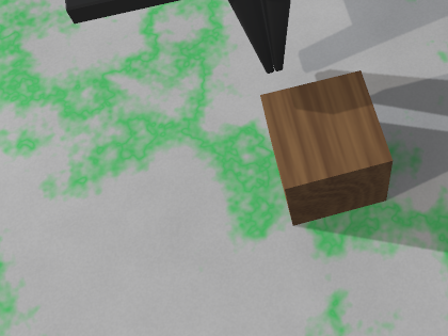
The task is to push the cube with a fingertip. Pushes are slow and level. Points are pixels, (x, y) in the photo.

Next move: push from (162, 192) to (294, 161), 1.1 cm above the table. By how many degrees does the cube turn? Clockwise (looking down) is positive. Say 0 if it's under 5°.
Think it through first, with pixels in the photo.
In the photo, it goes mostly right.
The center of mass is at (326, 150). Projected to the push's height, it's at (326, 155).
The push's line passes through the center of mass.
Pushing right, through the center of mass, slides it with almost no turn.
Answer: 0
